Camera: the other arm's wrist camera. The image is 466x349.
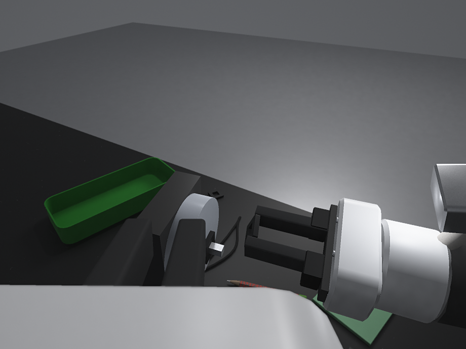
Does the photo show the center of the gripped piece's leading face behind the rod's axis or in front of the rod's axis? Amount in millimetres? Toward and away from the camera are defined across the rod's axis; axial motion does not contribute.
Unclear from this view: probably between 20 mm in front and 0 mm. A closer look or another angle would help.

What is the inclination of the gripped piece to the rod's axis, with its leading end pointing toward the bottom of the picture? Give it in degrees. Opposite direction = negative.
-3

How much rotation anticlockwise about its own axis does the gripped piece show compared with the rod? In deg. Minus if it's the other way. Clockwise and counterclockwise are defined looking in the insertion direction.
+11

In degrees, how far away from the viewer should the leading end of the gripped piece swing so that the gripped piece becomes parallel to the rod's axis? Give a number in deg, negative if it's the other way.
+21

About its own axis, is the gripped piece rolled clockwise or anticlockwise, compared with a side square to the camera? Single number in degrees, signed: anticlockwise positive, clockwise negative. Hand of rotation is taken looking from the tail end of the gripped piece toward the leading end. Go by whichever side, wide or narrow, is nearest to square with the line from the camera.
-34
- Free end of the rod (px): (222, 251)
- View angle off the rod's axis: 78°
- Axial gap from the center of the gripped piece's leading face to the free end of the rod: 24 mm
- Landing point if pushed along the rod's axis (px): (225, 224)
